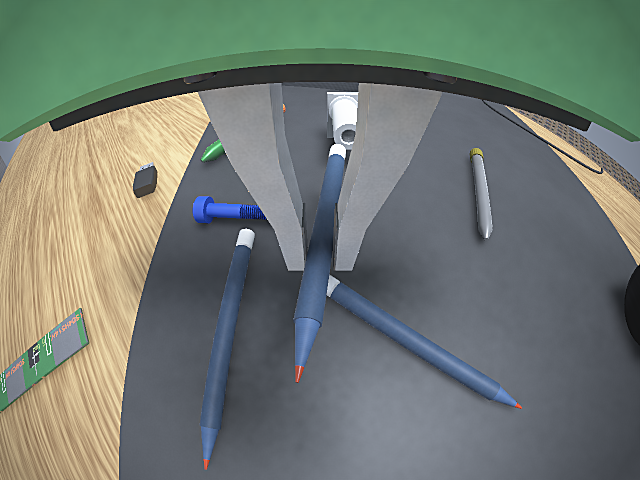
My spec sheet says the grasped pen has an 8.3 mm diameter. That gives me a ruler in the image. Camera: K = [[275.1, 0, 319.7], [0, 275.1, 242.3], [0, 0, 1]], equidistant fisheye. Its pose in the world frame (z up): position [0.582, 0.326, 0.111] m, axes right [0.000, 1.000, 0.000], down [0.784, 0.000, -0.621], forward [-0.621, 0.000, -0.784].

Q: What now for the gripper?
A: Tilt the grasped pen's tail end 7 degrees right and 4 degrees to the far side, pivoting on its leading end. Move the grasped pen 7.0 mm right and 9.0 mm to the far side. Then push it straight in.

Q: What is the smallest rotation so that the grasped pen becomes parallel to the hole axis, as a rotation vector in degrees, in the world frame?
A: [0, 3, 8]

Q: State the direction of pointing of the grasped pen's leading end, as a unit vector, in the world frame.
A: [-0.99, 0.14, -0.05]

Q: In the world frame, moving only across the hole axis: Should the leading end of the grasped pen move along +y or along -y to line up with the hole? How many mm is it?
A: +y, 8.4 mm
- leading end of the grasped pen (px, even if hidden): (338, 150)
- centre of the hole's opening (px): (348, 136)
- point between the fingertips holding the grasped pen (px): (320, 258)
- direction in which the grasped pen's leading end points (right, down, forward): [0.14, -0.75, 0.65]
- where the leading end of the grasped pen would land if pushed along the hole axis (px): (335, 125)
